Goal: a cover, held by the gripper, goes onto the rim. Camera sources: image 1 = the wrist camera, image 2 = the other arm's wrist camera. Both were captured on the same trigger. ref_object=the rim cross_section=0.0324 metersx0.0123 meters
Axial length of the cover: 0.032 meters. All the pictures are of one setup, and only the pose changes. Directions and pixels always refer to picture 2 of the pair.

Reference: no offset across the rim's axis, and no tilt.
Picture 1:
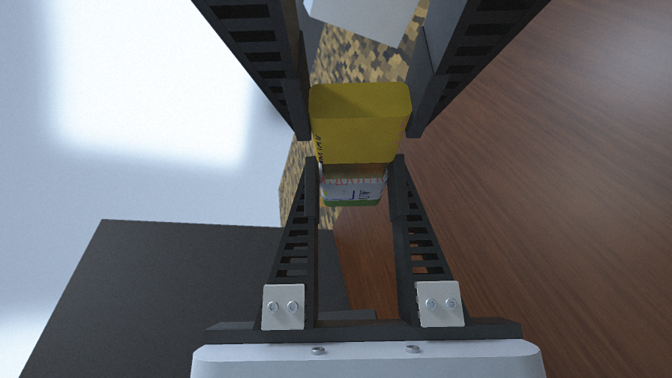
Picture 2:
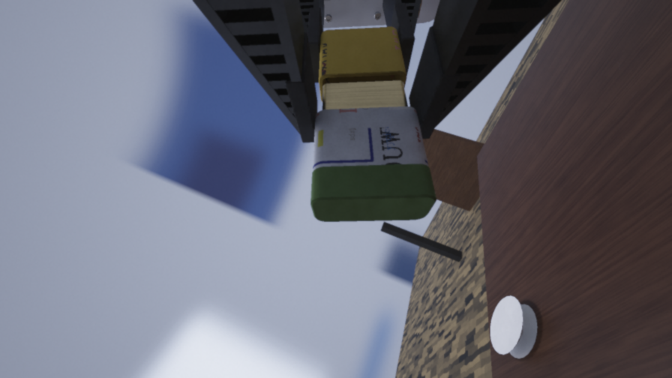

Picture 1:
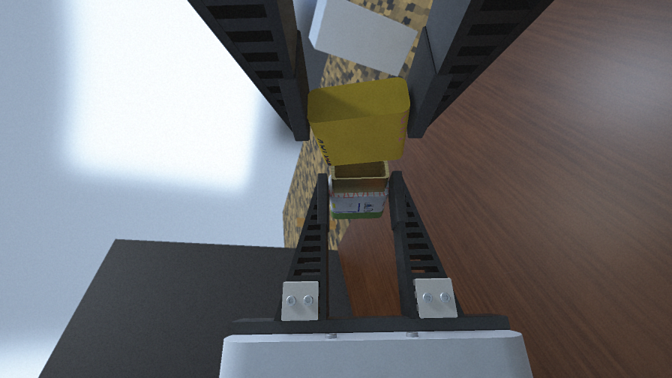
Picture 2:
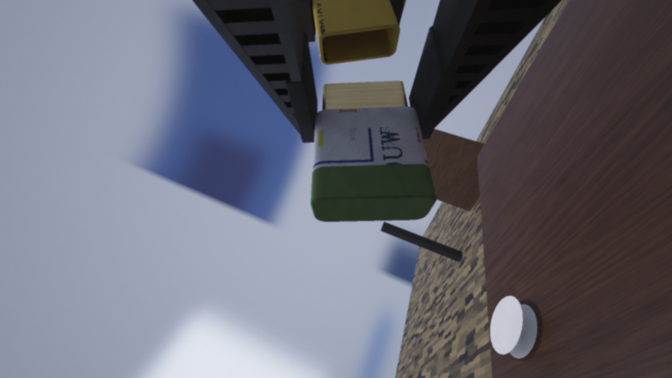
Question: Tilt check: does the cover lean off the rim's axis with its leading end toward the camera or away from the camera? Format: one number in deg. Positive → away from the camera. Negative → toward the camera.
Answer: 6
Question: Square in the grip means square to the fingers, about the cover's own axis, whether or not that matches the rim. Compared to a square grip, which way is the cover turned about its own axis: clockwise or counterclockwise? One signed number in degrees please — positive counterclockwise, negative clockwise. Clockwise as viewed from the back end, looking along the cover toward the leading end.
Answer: 0
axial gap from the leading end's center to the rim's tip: 26.0 mm
